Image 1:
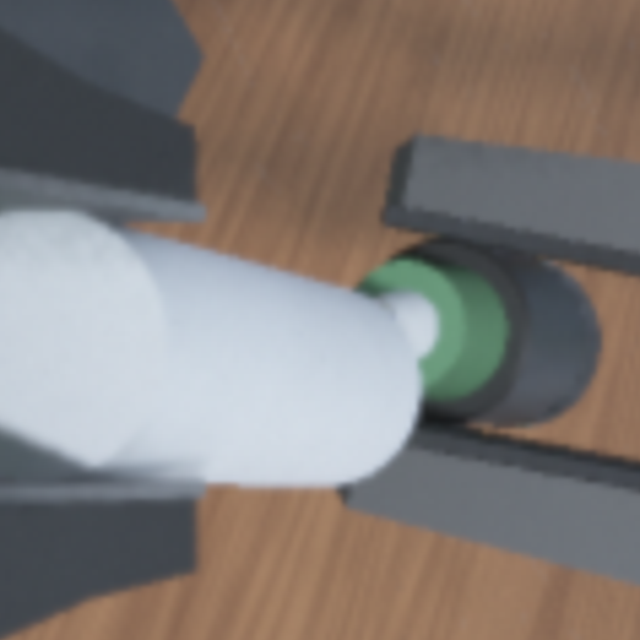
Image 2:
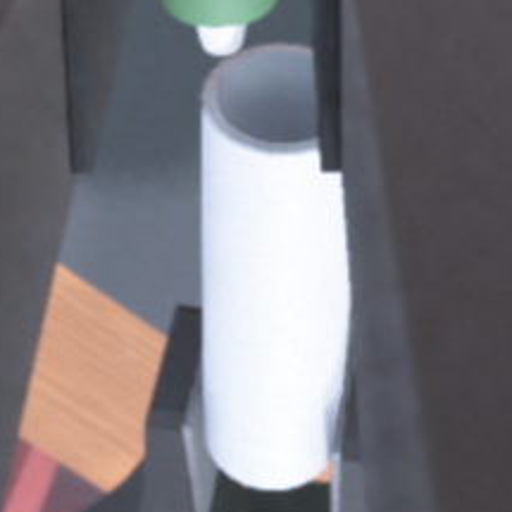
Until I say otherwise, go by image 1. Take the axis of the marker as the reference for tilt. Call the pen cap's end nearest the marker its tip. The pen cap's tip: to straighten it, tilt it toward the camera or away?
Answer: Toward, by 2.5°.
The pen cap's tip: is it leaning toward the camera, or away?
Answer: away
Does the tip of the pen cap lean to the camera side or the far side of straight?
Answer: It leans to the far side, by 2.5°.
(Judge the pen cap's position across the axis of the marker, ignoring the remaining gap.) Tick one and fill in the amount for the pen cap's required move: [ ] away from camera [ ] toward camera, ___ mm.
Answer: Toward camera, 1 mm
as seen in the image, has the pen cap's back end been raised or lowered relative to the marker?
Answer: it's been raised.
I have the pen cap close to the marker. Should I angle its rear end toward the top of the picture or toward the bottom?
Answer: Bottom
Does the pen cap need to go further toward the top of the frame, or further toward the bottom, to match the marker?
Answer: Further toward the top
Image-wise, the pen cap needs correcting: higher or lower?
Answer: Higher
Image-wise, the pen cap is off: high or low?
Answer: Low
